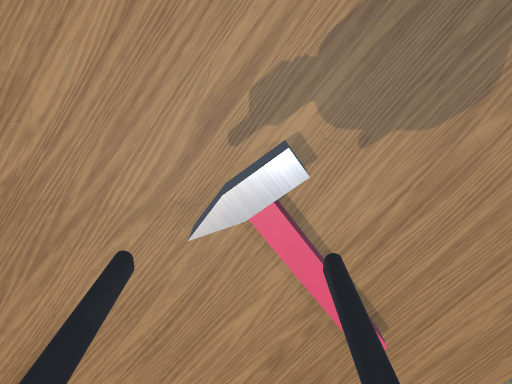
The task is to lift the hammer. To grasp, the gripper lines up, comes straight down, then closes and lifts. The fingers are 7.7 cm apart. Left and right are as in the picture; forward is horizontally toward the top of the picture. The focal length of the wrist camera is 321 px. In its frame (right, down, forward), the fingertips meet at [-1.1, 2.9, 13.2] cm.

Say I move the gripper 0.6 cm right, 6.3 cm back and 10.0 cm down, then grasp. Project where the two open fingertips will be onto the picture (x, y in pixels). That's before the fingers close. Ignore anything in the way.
[198, 258] and [298, 259]

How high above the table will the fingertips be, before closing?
0.6 cm

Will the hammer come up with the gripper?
No

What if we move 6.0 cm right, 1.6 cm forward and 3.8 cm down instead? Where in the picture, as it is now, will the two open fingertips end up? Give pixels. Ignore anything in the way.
[276, 190] and [427, 193]

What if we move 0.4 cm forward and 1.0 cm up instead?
[125, 267] and [328, 269]

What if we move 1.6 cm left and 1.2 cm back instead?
[100, 285] and [282, 287]

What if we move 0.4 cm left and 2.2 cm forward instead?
[117, 212] and [316, 215]

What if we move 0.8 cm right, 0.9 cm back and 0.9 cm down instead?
[163, 266] and [336, 268]

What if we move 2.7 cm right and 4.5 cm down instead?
[214, 213] and [356, 215]

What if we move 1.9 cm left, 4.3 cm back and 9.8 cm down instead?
[162, 237] and [266, 238]
